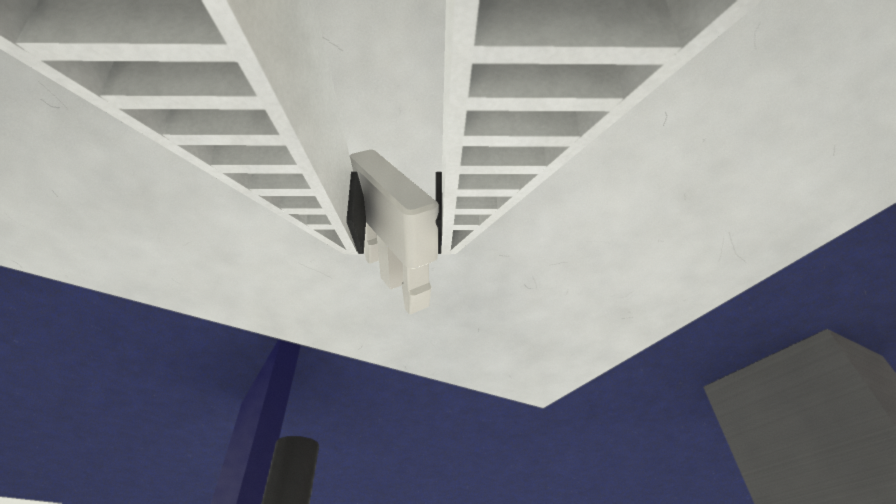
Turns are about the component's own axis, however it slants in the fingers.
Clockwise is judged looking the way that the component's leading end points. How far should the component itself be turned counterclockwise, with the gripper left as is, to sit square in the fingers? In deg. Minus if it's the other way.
-31

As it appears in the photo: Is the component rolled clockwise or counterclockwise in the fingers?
Counterclockwise

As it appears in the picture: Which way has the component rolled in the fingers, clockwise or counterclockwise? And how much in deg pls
Counterclockwise, 31°

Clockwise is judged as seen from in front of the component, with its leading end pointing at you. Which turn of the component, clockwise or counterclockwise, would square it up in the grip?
Counterclockwise
